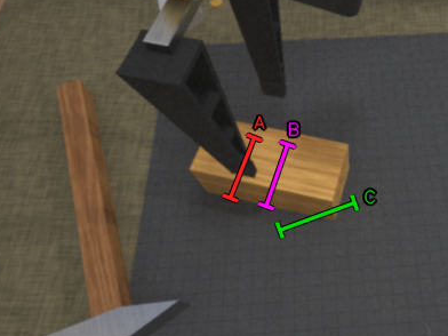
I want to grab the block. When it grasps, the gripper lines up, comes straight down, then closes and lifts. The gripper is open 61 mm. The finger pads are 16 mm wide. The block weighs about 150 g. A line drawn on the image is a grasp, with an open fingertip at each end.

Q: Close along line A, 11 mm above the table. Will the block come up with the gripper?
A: Yes
